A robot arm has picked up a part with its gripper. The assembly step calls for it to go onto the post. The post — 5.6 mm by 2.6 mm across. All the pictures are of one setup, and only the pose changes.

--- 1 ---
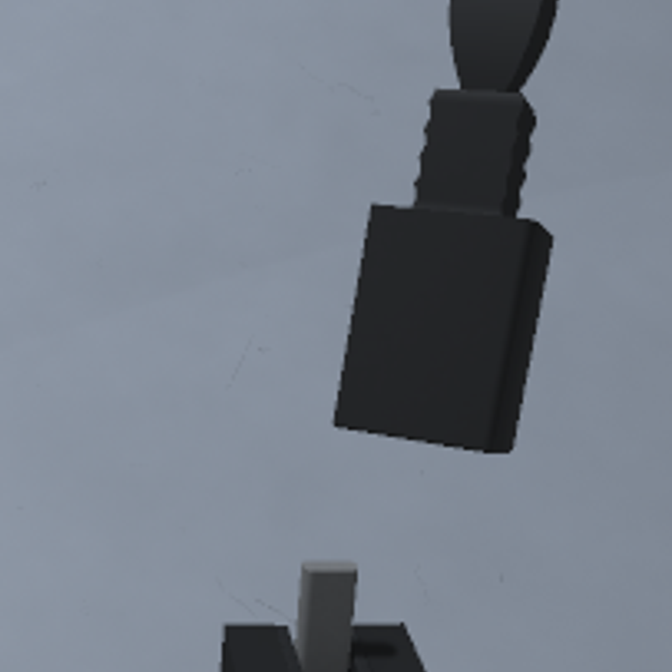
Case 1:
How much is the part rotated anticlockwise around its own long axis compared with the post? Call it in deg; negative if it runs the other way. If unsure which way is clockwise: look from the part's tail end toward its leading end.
-31
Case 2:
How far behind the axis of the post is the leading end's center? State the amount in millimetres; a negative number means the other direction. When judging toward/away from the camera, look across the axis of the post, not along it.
+5
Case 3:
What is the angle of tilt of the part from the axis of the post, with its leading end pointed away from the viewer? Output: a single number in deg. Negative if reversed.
-16
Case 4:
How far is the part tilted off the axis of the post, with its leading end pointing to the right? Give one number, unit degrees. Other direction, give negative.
-4
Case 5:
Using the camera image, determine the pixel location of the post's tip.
(329, 565)
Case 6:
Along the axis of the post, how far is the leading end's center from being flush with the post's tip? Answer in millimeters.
12 mm

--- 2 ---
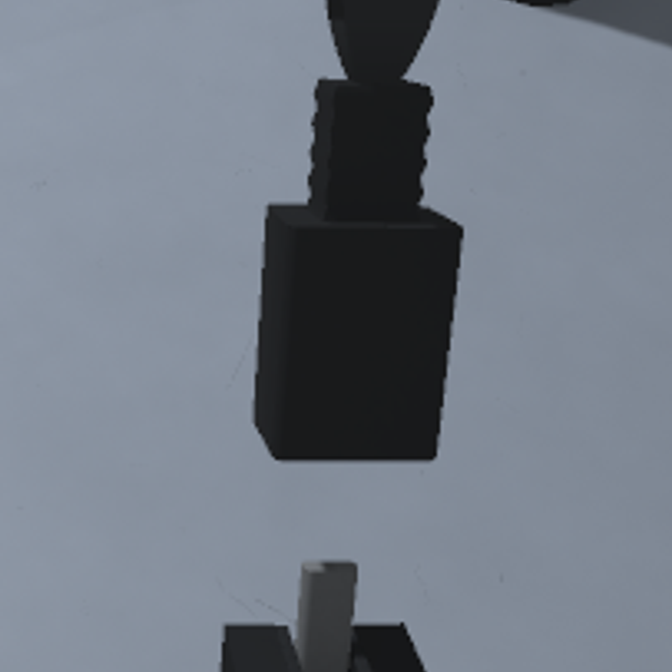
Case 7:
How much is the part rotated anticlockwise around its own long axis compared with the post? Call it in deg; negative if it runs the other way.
0
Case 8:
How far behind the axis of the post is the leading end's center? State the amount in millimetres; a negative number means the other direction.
0
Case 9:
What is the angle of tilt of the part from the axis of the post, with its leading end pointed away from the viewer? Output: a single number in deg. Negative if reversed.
0
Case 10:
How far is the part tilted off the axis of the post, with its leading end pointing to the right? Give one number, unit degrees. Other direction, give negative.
0
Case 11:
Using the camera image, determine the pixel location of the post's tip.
(329, 565)
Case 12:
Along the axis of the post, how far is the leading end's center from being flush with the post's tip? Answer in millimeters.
13 mm

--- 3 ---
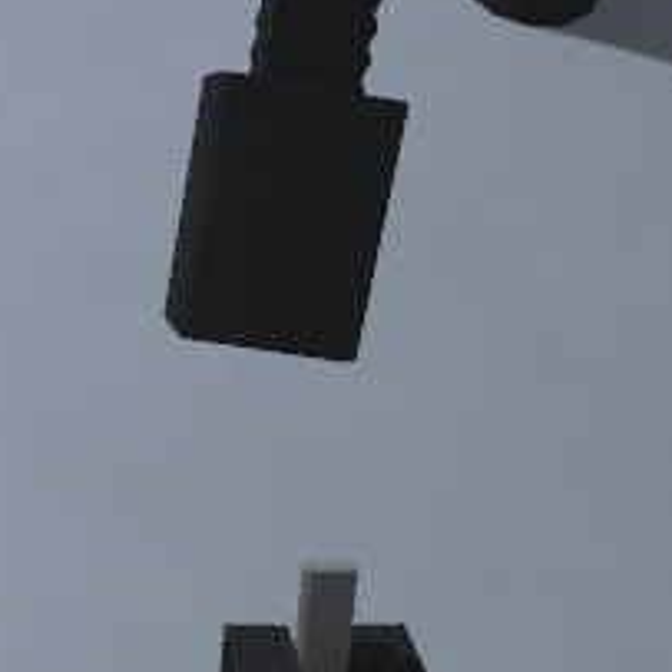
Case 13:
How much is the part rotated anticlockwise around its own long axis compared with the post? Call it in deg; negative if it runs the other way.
0
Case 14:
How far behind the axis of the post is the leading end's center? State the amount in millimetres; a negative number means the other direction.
-8
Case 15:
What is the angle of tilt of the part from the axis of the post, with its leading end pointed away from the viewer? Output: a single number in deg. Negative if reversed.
-7
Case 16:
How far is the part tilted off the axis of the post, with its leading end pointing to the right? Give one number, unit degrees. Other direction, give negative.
-7
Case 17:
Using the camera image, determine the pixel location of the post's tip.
(329, 565)
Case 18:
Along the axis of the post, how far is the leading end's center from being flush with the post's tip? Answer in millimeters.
25 mm

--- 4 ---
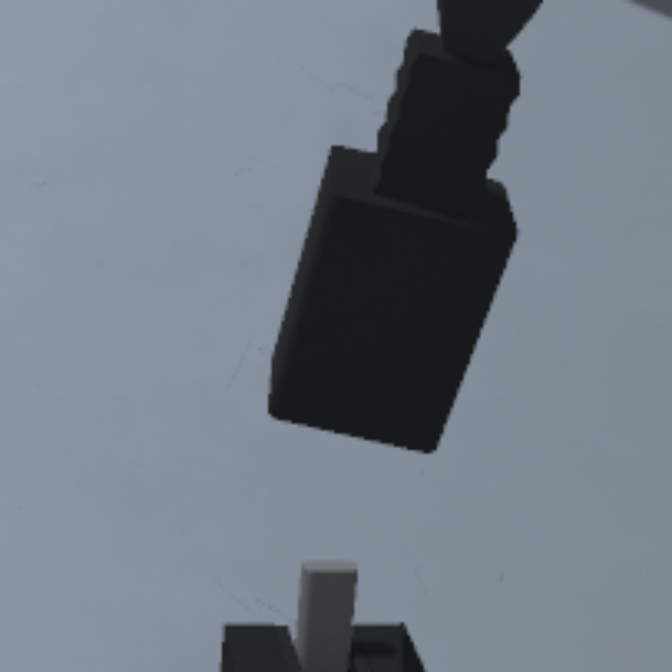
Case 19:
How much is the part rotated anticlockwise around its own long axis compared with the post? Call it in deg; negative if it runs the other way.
-10
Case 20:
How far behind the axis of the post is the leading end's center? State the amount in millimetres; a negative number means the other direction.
-2
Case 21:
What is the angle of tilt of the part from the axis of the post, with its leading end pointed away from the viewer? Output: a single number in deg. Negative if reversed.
+12
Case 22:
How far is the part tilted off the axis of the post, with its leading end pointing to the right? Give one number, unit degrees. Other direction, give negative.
-11
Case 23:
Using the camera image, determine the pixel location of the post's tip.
(329, 565)
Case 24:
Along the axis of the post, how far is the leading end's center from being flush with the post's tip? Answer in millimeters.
18 mm

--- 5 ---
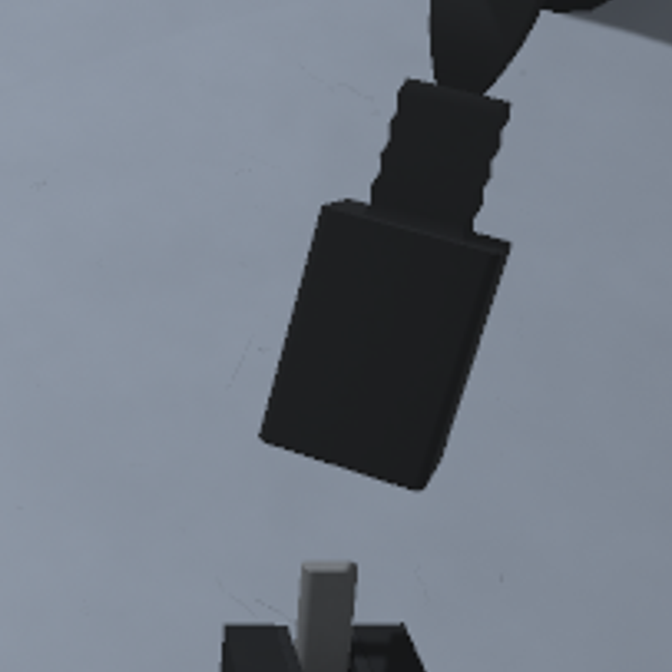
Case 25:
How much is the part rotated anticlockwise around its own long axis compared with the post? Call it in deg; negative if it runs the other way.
-25
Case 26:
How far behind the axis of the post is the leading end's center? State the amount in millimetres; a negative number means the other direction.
-4
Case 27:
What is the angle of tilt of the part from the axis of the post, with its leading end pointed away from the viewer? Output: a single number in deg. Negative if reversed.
-3
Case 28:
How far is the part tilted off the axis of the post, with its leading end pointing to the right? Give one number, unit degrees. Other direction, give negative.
-11
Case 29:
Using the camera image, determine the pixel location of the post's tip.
(329, 565)
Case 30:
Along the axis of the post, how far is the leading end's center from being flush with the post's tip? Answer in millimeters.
14 mm
